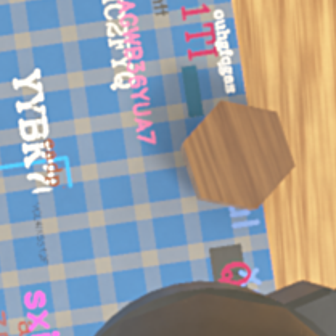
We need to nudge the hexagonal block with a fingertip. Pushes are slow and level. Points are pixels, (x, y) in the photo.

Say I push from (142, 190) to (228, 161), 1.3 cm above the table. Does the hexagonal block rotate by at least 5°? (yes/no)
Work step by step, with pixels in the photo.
In the photo, it goes mostly right.
The center of mass is at (235, 157).
The push's line passes through the center of mass.
Pushing right, through the center of mass, slides it with almost no turn.
Answer: no
